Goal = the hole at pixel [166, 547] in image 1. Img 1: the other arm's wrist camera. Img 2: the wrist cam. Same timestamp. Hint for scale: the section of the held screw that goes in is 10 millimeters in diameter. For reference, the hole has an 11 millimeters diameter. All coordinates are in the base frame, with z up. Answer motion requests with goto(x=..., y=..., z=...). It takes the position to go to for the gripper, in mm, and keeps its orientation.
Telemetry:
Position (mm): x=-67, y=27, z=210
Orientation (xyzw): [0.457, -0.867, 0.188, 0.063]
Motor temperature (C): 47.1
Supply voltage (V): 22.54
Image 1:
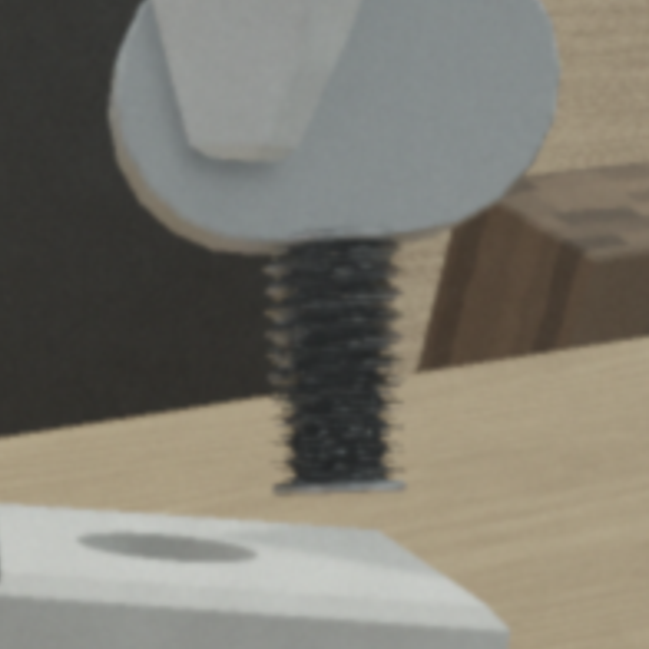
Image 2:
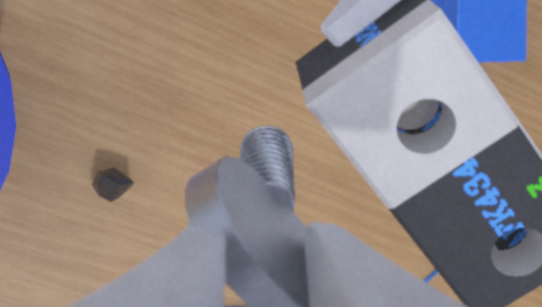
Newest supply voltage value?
22.54 V
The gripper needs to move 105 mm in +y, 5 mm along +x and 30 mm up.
goto(x=-62, y=132, z=240)
